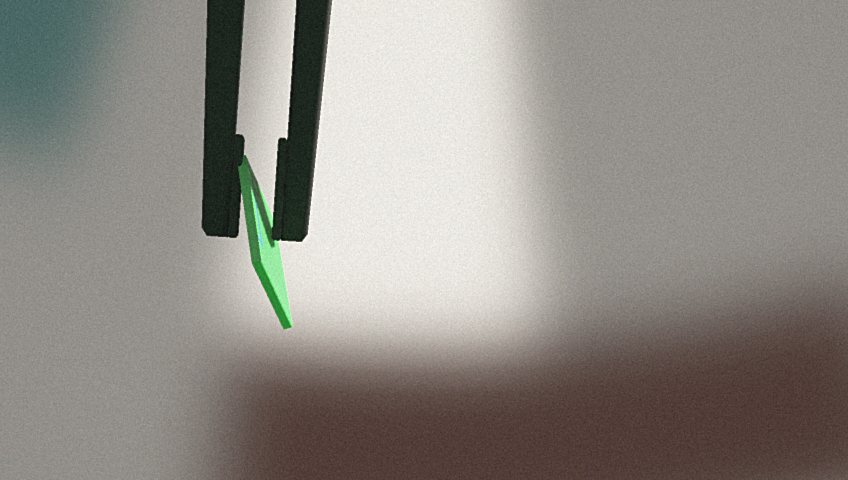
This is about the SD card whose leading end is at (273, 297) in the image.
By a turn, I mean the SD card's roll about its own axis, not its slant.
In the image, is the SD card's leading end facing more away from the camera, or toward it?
toward
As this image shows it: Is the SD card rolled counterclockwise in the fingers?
yes
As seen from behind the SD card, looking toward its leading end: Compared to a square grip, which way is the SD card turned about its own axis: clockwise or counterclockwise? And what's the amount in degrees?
clockwise, 19 degrees
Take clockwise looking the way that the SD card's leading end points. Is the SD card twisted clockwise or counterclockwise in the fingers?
clockwise
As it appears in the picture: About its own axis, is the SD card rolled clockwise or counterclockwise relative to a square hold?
counterclockwise
